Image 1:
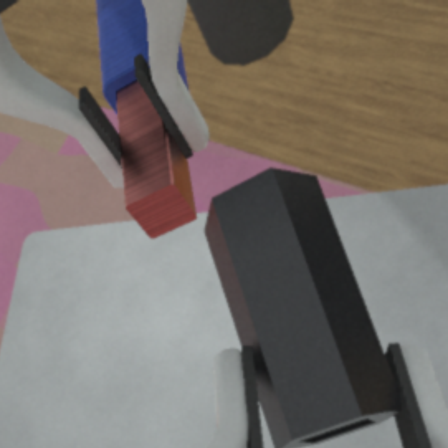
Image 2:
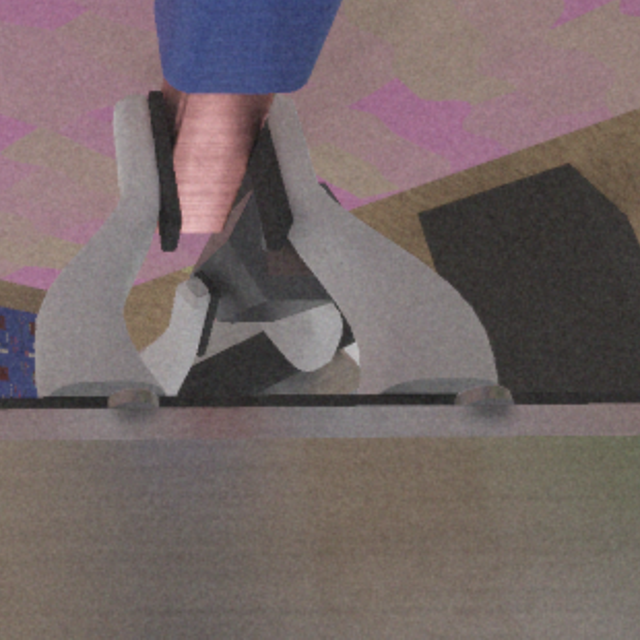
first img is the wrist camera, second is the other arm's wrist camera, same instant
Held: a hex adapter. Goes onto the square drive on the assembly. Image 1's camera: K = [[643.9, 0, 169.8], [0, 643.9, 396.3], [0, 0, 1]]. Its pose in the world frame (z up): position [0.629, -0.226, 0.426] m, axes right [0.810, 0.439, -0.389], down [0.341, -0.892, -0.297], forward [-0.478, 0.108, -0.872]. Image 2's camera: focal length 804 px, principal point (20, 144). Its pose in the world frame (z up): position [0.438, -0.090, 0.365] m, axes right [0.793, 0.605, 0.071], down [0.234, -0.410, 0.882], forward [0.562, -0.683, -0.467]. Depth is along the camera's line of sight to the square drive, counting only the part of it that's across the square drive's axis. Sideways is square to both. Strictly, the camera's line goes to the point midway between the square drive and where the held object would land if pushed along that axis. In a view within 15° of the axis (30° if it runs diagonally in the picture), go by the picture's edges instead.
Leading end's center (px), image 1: (257, 203)
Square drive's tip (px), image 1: (161, 213)
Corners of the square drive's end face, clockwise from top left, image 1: (123, 207), (173, 183), (198, 218), (151, 240)
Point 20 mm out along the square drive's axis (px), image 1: (170, 280)
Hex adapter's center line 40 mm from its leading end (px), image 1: (321, 383)
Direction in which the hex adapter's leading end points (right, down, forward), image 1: [-0.27, -0.93, 0.23]
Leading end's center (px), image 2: (297, 240)
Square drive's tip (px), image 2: (183, 200)
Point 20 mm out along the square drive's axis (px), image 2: (168, 254)
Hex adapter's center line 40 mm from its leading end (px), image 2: (250, 270)
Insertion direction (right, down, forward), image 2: [-0.02, -0.58, -0.81]
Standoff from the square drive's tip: 11.4 mm
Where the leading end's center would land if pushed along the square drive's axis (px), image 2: (314, 208)
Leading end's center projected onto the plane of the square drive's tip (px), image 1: (249, 164)
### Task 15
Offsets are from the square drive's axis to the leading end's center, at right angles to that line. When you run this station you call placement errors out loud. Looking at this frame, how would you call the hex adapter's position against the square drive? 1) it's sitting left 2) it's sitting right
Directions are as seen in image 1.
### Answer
2
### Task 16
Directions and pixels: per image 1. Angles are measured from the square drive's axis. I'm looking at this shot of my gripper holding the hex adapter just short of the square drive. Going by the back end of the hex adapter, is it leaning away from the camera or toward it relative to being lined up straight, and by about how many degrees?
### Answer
Away from the camera, 17.0°
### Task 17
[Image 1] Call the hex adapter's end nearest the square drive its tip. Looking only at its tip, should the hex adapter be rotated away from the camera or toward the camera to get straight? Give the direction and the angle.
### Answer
Away from the camera, 17.0°
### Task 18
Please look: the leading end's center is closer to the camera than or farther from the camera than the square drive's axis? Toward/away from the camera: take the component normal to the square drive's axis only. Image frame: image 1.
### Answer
Closer
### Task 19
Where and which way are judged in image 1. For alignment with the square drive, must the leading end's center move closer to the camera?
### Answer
No
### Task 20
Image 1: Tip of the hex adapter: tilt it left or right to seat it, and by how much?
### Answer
Right by 7.7°
